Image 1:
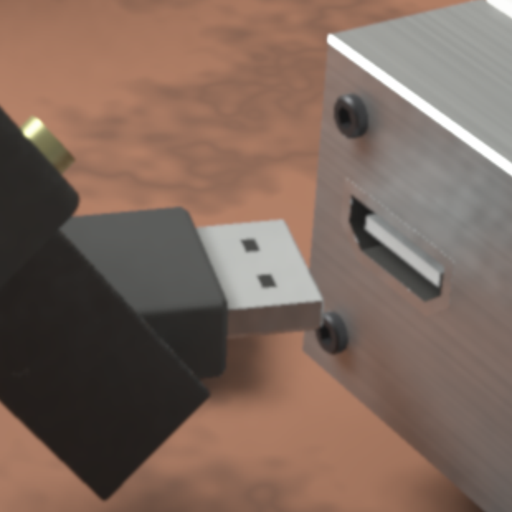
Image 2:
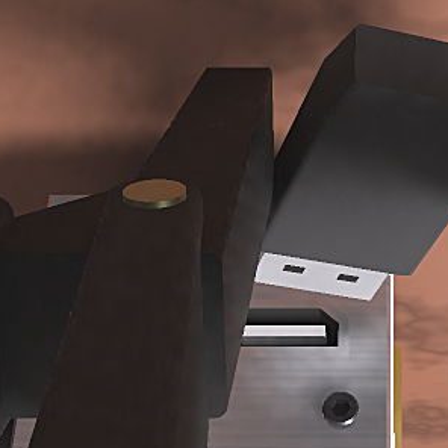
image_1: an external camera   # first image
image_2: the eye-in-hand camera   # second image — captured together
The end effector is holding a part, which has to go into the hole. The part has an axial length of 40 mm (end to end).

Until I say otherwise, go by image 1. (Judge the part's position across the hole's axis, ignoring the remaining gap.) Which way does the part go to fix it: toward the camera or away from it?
Toward the camera, 5 mm.

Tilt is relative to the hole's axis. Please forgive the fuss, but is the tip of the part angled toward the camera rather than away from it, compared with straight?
Yes

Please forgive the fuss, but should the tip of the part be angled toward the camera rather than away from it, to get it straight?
No

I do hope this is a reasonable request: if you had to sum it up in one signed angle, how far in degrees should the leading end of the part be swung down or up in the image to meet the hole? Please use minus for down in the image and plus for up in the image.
+10°

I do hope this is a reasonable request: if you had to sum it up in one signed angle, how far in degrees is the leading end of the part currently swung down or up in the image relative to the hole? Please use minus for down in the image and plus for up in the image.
-10°
